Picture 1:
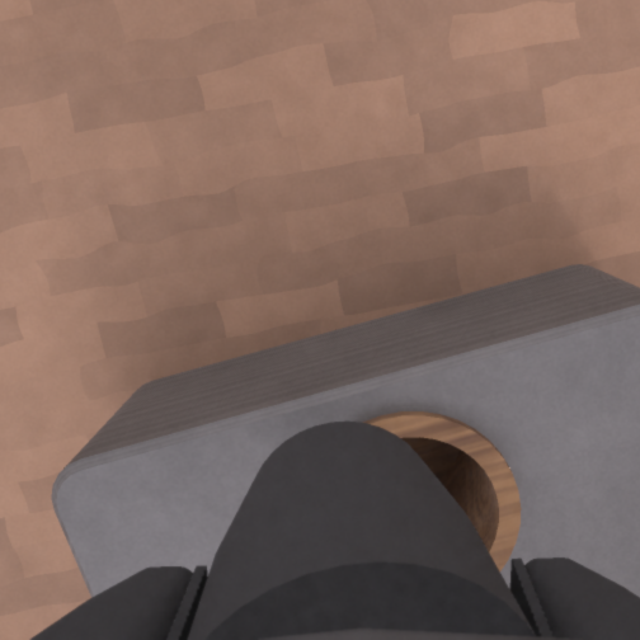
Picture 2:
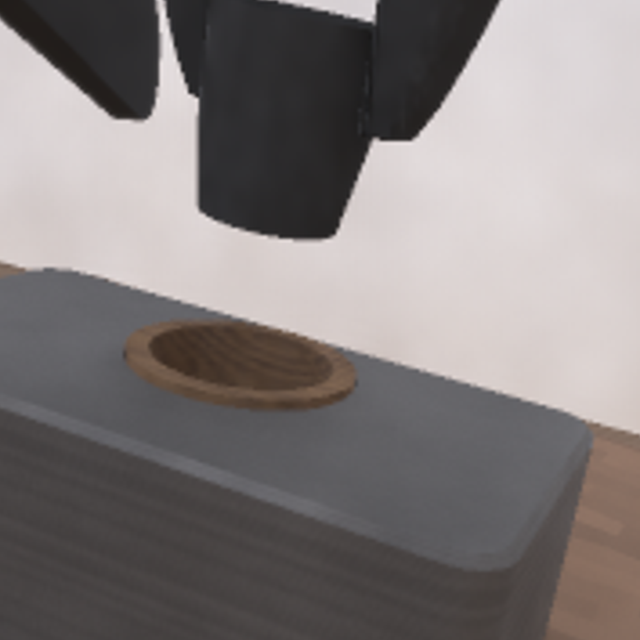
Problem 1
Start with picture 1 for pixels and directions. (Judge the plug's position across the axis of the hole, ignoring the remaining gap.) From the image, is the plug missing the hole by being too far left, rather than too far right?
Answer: Yes
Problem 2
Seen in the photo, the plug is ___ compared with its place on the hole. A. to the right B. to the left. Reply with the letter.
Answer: B
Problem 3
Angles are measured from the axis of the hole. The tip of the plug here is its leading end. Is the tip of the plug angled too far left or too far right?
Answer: Too far left
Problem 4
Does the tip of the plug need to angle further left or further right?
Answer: Further right
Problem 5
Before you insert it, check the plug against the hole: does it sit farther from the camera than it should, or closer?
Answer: Closer
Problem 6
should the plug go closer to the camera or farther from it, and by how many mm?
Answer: farther from the camera, 16.8 mm
